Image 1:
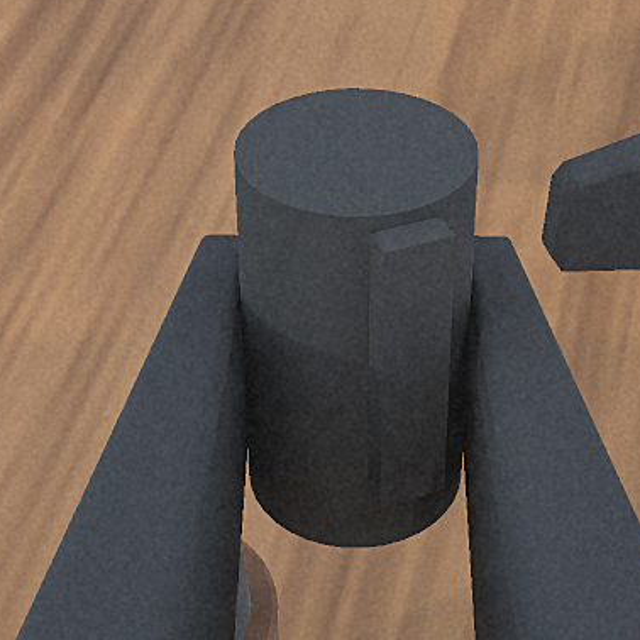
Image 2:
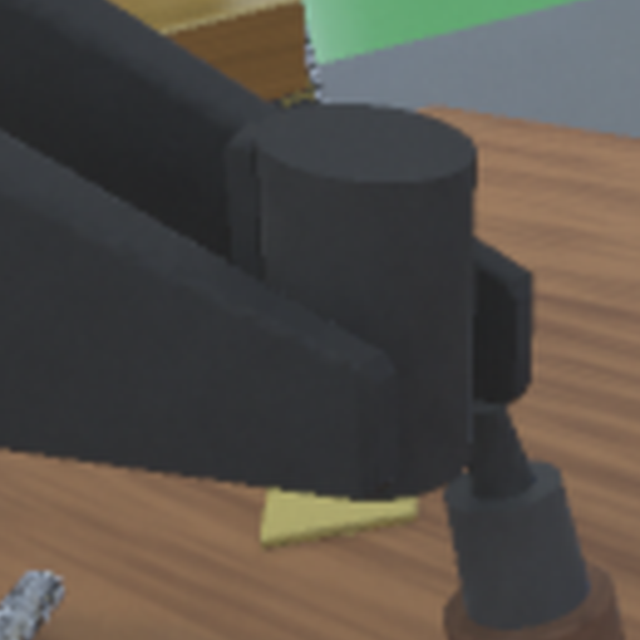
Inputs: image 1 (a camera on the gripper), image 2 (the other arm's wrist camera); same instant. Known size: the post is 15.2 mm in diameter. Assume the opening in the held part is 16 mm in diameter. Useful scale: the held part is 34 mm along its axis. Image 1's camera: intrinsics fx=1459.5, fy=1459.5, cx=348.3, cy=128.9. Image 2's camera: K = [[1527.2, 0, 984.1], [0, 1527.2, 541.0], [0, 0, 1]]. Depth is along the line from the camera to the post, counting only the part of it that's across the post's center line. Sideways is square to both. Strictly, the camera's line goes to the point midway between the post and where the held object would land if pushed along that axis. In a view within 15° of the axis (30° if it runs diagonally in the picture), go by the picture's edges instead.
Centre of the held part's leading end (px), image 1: [355, 470]
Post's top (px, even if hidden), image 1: [160, 476]
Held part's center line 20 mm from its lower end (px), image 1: [355, 293]
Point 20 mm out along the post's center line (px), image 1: [144, 346]
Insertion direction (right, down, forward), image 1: [-0.02, 0.70, 0.71]
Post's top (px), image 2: [484, 405]
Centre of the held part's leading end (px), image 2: [374, 453]
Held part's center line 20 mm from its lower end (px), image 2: [371, 280]
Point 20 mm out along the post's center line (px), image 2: [446, 238]
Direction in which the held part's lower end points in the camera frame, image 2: [-0.20, 0.82, 0.54]
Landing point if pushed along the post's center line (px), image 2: [380, 474]
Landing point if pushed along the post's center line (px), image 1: [354, 484]
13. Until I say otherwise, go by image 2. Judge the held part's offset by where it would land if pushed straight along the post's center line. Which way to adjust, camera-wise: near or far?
Far.
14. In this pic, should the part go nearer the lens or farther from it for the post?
Farther
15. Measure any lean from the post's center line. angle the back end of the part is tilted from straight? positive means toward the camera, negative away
+9°
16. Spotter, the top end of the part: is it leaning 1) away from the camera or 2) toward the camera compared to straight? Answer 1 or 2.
2
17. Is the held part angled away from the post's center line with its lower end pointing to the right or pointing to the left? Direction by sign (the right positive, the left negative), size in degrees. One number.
-12
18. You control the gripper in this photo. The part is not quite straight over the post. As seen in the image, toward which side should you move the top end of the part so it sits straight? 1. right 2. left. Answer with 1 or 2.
2
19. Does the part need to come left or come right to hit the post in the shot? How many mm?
Right, 12.3 mm
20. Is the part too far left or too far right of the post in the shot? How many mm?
Left, 12.3 mm
